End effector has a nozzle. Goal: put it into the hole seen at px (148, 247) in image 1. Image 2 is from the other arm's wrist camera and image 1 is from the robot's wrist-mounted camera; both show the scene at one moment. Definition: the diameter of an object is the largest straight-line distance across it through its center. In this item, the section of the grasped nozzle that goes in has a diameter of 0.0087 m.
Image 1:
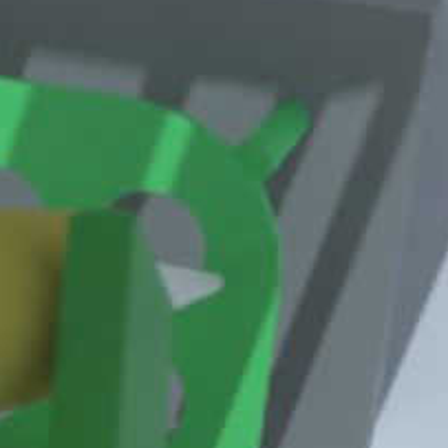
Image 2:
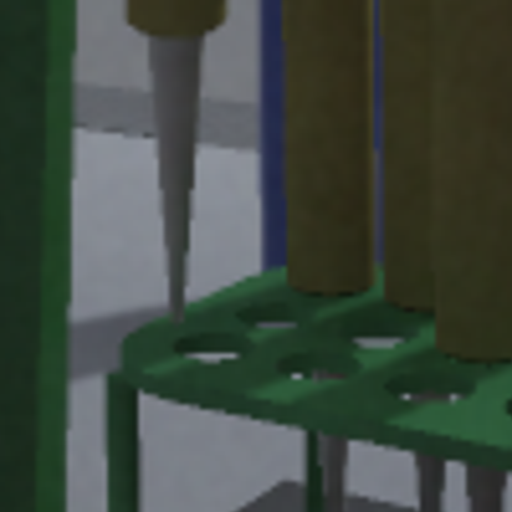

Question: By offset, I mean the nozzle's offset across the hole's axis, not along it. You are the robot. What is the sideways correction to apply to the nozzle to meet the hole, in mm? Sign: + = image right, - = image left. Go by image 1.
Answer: -7.7 mm
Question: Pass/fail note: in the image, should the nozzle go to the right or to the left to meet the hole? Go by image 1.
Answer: To the left
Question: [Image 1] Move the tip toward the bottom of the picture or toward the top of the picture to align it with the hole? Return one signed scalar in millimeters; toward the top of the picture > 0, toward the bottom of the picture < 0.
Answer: 3.6
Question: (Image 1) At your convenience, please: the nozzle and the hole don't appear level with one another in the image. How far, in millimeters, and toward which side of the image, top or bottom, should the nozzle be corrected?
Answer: Toward the top, 3.6 mm
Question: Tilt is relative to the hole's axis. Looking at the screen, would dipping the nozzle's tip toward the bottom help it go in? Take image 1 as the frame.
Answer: No
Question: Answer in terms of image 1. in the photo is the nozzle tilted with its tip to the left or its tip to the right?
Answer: right
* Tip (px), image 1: (215, 282)
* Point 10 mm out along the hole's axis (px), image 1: (130, 264)
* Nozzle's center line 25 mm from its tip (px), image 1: (150, 290)
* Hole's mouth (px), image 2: (214, 346)
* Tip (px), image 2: (177, 321)
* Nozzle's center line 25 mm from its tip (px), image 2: (176, 170)
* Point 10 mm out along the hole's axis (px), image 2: (212, 280)
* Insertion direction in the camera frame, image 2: [0.02, 0.99, 0.10]
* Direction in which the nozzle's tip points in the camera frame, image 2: [0.00, 0.95, 0.30]
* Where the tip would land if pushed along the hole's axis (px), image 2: (177, 333)
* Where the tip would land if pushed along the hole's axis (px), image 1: (217, 278)
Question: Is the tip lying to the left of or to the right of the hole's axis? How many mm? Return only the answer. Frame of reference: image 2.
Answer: 5.5 mm left
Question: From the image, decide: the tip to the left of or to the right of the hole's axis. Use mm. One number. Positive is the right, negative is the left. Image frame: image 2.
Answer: -5.5
